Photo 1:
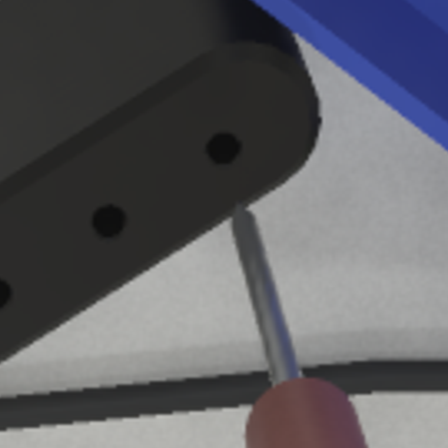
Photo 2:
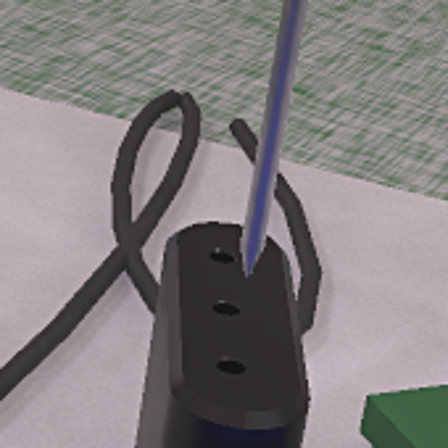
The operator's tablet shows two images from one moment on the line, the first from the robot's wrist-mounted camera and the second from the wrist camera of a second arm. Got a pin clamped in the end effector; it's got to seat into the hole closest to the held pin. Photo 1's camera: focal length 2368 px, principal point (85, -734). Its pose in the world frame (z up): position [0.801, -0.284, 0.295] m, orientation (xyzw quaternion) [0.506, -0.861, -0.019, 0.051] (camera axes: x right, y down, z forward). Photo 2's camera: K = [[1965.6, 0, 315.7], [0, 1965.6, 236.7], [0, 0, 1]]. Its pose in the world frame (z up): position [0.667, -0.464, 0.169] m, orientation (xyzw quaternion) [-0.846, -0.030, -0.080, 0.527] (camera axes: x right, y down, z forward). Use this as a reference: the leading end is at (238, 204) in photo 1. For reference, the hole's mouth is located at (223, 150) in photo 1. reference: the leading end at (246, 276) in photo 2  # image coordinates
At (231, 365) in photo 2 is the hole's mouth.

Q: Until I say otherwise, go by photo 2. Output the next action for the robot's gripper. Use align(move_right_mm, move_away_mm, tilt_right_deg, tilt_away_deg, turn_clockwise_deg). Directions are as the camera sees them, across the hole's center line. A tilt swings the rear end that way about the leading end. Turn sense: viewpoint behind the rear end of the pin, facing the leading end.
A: align(0.0, 0.0, 0, 0, 0)
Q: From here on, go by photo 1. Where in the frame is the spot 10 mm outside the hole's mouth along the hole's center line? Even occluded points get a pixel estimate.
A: (235, 194)
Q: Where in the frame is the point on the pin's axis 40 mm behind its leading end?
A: (299, 424)
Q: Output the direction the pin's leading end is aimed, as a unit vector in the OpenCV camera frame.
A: [-0.07, -0.08, 0.99]
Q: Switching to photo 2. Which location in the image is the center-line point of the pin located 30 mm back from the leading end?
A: (288, 43)
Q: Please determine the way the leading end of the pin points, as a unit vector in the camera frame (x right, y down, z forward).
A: [-0.17, 0.88, 0.43]
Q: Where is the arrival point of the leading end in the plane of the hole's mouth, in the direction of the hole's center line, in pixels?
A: (231, 365)
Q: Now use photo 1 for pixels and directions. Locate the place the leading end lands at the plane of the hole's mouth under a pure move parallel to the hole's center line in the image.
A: (223, 150)
